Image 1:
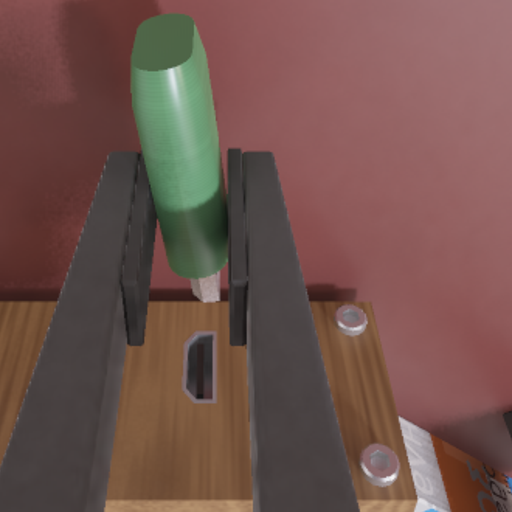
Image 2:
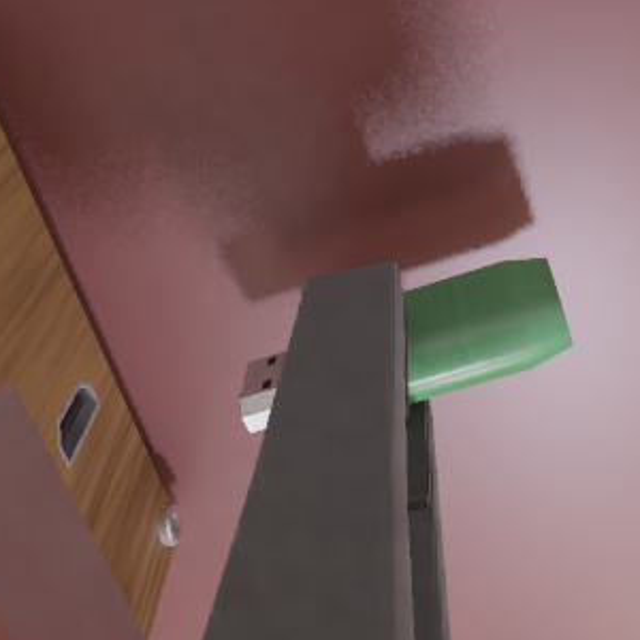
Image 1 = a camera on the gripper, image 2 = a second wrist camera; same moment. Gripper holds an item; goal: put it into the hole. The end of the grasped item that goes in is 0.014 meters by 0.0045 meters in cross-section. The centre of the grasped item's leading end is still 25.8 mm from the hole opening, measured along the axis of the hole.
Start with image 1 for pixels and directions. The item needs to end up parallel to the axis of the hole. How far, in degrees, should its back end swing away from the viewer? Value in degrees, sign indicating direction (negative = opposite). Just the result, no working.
-1

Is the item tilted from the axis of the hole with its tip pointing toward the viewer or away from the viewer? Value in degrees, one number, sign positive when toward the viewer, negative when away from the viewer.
1

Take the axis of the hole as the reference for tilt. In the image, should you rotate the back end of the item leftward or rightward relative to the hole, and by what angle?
Rightward, 7°

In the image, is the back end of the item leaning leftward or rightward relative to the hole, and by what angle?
Leftward, 7°

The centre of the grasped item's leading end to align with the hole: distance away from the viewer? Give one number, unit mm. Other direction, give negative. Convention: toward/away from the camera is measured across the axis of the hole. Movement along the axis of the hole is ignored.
-0.8

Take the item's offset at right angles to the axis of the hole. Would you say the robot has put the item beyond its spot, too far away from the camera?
Yes

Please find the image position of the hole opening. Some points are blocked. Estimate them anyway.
(199, 365)

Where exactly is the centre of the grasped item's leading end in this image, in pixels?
(206, 271)

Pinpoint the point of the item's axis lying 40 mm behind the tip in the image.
(170, 79)

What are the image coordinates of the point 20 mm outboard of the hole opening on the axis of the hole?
(198, 297)

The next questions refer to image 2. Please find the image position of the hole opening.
(77, 417)

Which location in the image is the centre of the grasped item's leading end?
(248, 392)

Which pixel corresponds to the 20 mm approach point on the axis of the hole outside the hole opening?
(206, 394)

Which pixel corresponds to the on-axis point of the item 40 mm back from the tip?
(514, 313)

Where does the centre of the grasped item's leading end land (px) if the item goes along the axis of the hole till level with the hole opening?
(83, 422)

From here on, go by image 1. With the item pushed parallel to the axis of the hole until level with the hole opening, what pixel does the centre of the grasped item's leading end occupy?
(207, 361)
